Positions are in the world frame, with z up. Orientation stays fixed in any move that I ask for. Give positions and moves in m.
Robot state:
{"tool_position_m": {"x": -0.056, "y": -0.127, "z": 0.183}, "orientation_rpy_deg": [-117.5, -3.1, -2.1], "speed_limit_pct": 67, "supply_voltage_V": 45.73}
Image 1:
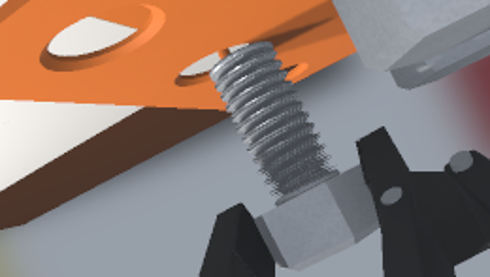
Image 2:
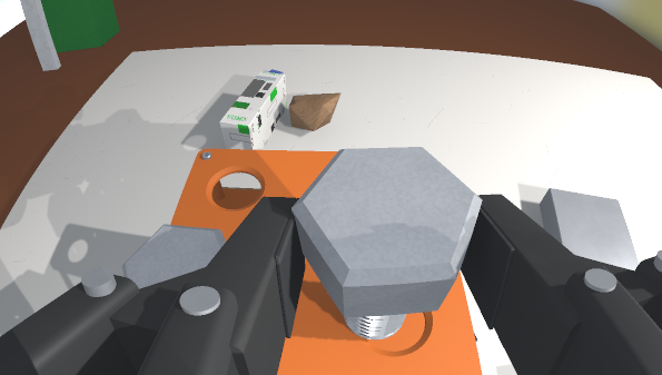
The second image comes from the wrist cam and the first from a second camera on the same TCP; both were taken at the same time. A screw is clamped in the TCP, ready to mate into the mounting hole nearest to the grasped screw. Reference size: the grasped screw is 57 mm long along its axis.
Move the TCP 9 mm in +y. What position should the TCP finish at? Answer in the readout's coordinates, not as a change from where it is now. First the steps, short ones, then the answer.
Now at {"x": -0.056, "y": -0.127, "z": 0.183}
Move by {"x": 0.000, "y": 0.009, "z": 0.000}
x: -0.056 + 0.000 = -0.056
y: -0.127 + 0.009 = -0.118
z: 0.183 + 0.000 = 0.183
Answer: {"x": -0.056, "y": -0.118, "z": 0.183}
